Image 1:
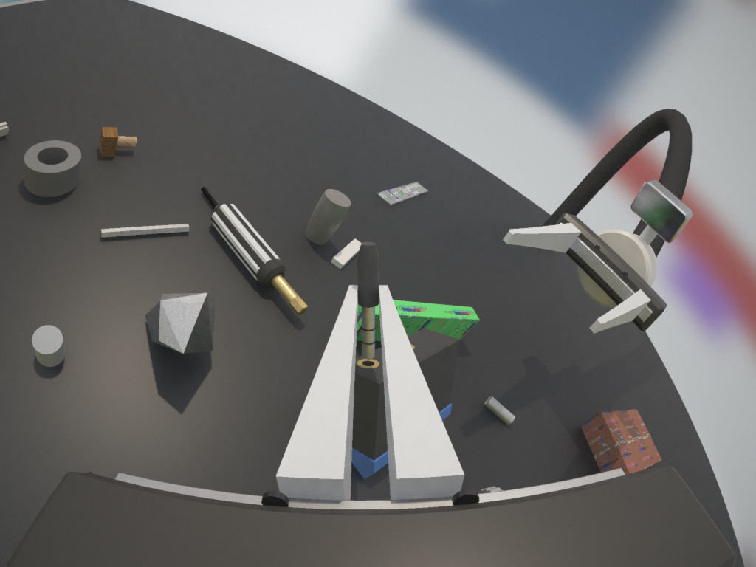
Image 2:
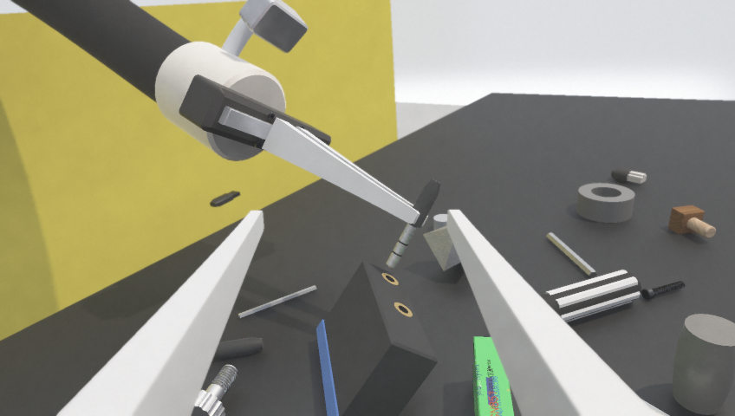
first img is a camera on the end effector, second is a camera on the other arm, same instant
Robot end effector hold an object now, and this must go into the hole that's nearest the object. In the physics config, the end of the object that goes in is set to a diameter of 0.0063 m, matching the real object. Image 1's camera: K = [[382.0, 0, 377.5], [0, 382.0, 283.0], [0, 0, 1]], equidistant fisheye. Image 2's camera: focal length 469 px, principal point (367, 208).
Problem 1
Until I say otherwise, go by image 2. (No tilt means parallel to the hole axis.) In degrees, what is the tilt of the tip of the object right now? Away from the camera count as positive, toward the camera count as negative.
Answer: -5.4°
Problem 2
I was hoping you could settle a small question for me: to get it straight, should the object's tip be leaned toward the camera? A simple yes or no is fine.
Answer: No
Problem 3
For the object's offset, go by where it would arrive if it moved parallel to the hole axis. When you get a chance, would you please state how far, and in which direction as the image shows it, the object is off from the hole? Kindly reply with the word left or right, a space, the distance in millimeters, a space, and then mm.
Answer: left 4.1 mm
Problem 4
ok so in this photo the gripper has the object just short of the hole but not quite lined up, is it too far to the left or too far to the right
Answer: too far to the left
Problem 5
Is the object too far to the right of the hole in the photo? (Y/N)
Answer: N
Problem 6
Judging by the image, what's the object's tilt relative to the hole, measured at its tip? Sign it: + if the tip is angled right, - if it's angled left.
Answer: 4.9°
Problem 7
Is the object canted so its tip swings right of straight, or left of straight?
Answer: Right
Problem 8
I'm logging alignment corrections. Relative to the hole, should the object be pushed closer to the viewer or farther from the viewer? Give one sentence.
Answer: It should be pushed closer to the viewer.
